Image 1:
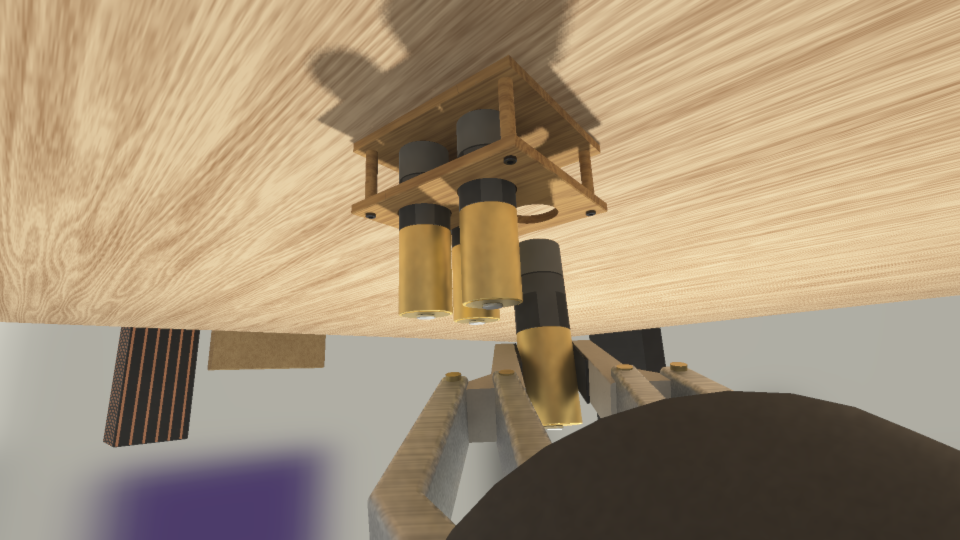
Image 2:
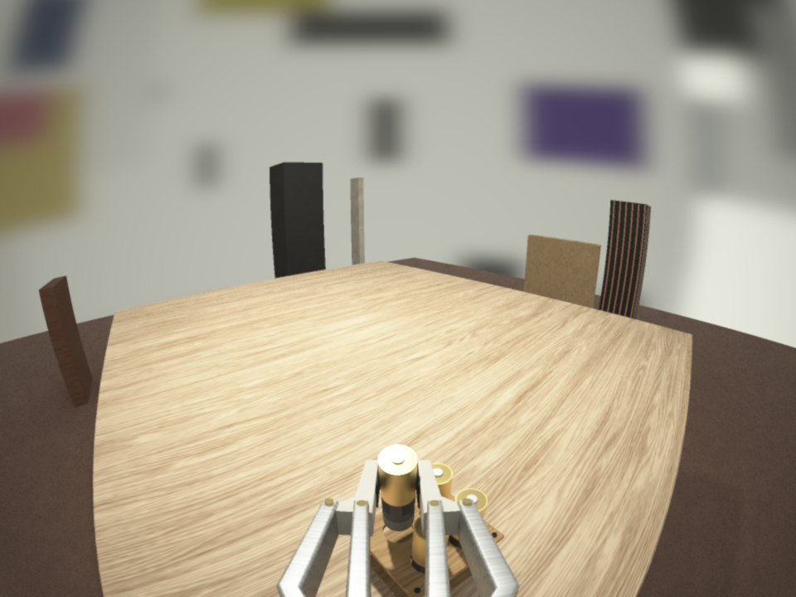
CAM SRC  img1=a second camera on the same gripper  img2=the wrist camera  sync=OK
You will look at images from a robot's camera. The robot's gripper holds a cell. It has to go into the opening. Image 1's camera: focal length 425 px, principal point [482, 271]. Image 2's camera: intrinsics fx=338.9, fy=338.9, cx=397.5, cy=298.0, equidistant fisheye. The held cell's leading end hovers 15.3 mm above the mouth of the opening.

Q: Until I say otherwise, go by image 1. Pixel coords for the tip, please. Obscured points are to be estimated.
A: [534, 249]

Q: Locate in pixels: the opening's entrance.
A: [532, 214]

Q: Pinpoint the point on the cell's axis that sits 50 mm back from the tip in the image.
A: [547, 369]

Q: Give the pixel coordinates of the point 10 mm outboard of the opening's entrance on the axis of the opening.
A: [533, 236]

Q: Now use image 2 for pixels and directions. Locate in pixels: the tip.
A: [398, 518]

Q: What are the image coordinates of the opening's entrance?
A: [398, 530]

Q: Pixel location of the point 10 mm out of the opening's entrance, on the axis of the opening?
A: [398, 522]

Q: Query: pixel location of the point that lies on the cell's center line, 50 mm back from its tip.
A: [397, 479]

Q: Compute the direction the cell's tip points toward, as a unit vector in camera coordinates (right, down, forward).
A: [0.01, 0.90, 0.43]

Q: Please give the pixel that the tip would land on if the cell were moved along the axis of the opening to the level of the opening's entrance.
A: [398, 530]

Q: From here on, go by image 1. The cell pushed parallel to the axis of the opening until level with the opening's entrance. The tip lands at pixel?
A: [531, 214]

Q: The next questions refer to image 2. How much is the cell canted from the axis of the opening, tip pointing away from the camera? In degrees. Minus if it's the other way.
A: 9

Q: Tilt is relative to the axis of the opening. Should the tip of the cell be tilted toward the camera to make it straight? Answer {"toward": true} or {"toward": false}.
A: {"toward": true}

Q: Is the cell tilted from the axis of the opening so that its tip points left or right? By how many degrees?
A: right, 1°

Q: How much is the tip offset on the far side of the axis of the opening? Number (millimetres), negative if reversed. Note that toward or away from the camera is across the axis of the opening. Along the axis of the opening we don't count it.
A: 0.1

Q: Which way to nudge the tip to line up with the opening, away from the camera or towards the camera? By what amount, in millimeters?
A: towards, 0.1 mm

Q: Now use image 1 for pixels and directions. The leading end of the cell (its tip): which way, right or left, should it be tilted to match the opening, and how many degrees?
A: Right, 2°

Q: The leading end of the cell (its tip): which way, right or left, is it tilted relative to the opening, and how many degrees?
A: Left, 2°
